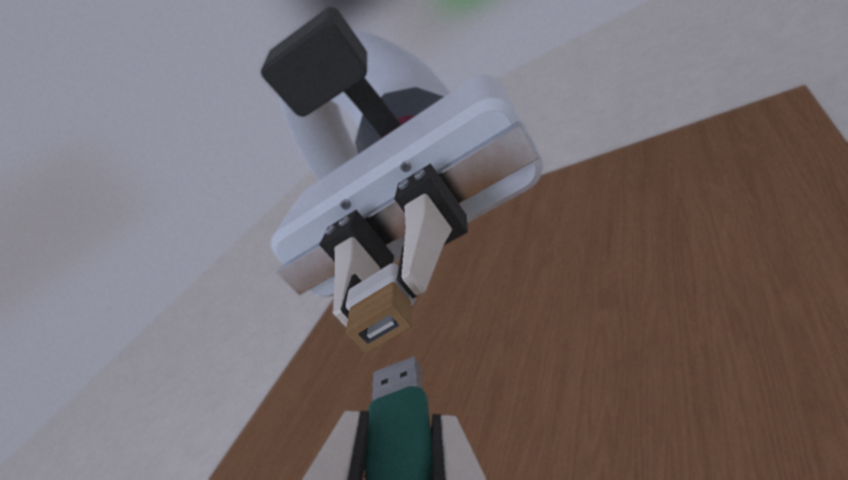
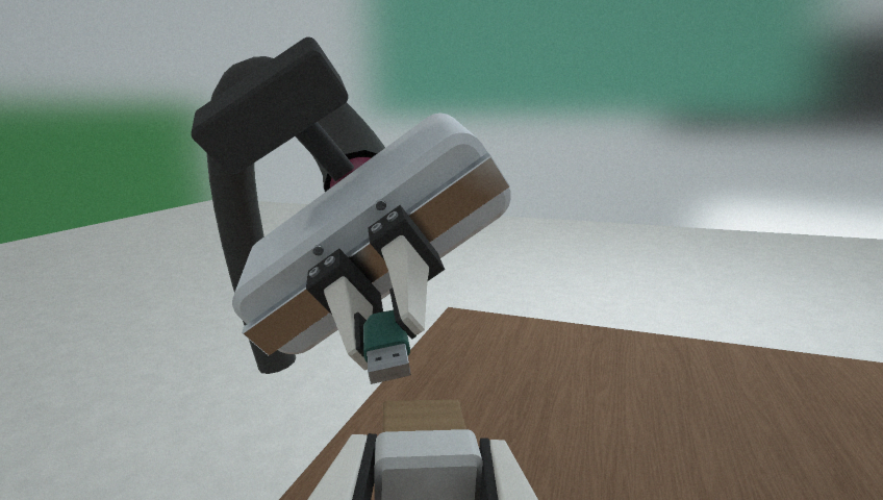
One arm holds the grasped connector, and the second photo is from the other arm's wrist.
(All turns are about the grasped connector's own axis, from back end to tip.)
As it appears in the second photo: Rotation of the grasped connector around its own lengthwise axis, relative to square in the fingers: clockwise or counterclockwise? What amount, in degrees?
Clockwise, 26 degrees
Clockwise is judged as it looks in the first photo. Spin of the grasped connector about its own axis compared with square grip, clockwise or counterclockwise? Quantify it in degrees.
Counterclockwise, 26 degrees
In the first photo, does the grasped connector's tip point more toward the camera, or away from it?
Away
